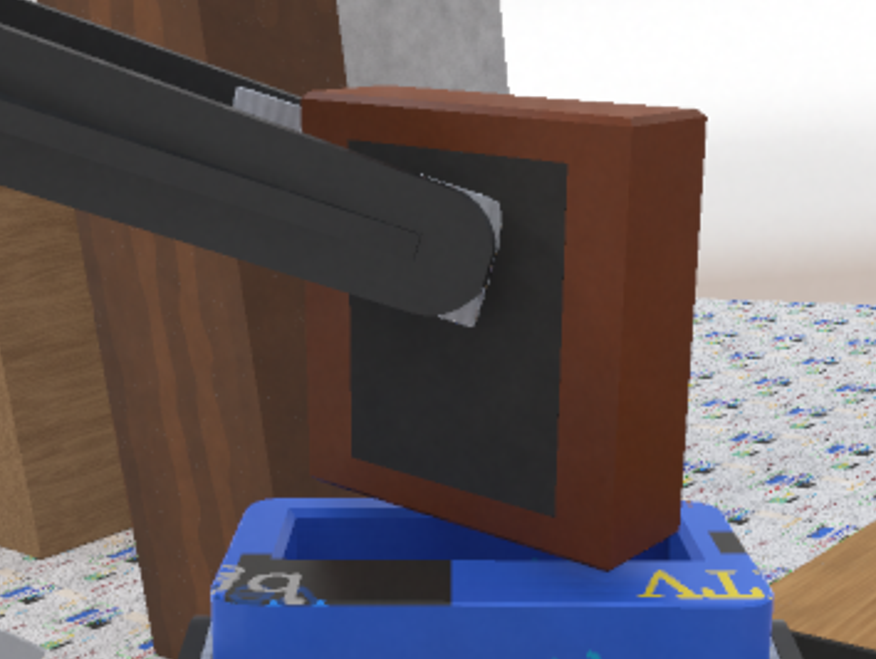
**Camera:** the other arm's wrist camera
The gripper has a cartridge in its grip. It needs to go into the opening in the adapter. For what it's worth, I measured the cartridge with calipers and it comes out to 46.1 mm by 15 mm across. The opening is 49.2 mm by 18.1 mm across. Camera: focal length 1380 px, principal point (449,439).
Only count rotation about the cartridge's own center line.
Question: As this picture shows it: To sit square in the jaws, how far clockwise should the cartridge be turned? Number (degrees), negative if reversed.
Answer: -27

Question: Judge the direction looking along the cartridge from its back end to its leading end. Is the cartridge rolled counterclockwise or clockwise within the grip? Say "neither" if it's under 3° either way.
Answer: clockwise
